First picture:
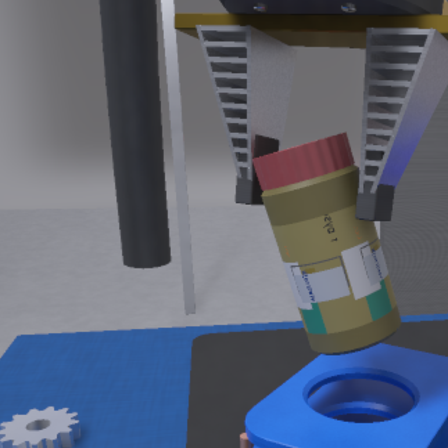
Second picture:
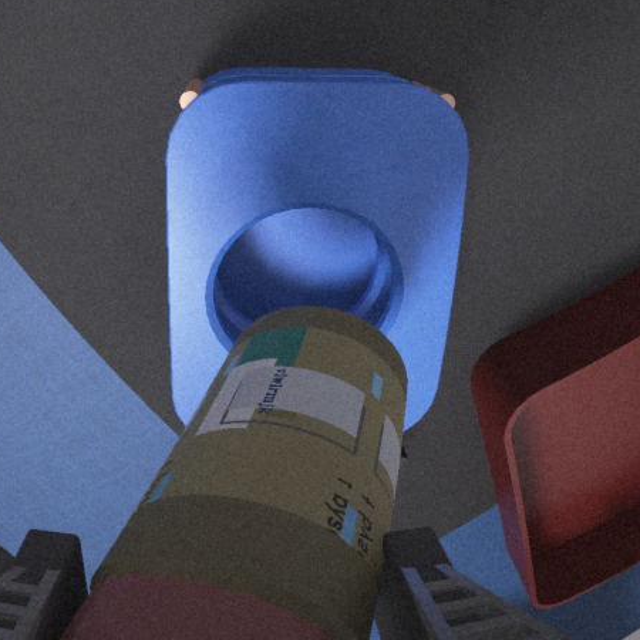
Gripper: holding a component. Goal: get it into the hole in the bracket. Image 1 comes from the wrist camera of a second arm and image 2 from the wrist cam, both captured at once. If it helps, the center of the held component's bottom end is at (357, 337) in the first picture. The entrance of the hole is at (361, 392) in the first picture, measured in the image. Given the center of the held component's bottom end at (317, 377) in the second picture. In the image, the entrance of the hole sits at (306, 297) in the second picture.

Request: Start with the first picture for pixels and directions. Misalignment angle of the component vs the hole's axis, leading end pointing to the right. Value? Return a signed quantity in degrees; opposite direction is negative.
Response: 18
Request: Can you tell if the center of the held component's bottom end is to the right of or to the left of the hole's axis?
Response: Left
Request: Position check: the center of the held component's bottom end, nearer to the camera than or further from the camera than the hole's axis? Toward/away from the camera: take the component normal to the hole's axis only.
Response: Nearer
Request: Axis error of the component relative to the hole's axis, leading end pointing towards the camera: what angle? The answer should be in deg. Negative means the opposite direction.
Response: 4
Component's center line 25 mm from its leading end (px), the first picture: (340, 281)
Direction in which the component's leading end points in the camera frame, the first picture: [0.27, 0.92, 0.29]
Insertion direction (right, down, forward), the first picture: [-0.03, 0.93, 0.36]
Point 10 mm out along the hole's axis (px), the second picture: (310, 315)
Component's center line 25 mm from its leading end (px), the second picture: (292, 453)
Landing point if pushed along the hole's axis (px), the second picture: (303, 316)
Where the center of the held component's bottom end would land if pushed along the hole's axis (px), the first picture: (355, 397)
